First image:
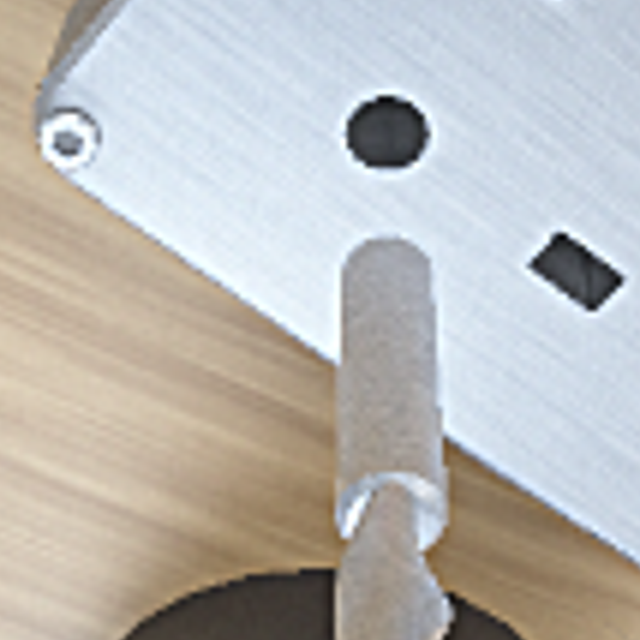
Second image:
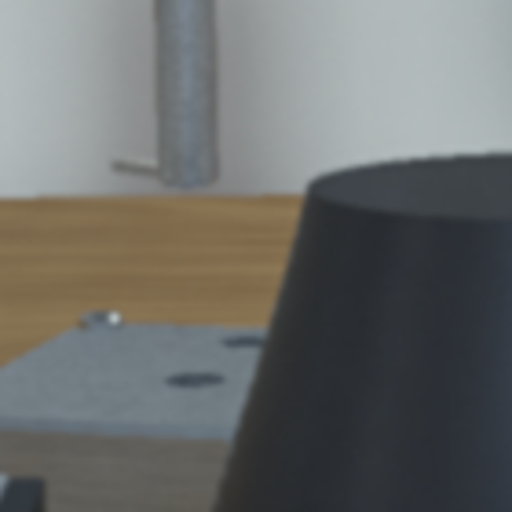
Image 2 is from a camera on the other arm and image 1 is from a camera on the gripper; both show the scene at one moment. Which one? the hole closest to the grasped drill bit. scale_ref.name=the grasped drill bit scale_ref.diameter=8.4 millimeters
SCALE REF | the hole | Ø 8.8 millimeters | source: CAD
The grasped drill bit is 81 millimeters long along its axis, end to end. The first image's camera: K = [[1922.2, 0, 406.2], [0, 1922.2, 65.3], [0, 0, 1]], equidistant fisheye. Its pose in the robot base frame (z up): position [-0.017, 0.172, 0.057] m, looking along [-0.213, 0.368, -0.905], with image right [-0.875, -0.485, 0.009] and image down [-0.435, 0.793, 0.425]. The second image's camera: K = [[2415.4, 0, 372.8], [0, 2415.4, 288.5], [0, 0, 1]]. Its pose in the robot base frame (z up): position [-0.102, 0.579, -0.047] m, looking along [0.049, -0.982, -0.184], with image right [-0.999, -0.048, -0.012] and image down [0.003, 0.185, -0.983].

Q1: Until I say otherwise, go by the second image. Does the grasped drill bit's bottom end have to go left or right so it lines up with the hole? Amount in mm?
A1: 0 mm

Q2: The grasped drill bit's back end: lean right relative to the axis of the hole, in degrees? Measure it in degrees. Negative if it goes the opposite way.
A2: 1

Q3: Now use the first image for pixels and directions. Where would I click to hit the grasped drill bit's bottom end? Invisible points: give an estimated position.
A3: (387, 270)

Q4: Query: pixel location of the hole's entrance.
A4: (387, 134)

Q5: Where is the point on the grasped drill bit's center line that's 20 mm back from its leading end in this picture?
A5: (389, 397)

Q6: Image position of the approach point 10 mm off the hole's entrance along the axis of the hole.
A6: (387, 180)

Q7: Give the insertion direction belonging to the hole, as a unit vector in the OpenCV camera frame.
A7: [-0.01, -0.43, 0.90]

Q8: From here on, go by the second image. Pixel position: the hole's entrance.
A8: (194, 380)

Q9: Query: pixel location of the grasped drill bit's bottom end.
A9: (188, 184)

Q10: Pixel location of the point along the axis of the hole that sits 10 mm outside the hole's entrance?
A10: (192, 309)

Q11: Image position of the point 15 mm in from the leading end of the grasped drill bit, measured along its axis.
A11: (186, 75)

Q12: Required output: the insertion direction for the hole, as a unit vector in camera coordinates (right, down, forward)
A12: [0.01, 0.98, 0.18]

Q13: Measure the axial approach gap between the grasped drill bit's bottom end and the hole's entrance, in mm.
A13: 28

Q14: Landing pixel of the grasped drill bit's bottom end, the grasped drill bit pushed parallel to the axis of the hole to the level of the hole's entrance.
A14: (193, 379)

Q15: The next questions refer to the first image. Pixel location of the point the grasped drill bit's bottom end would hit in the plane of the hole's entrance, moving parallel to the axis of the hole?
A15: (387, 132)
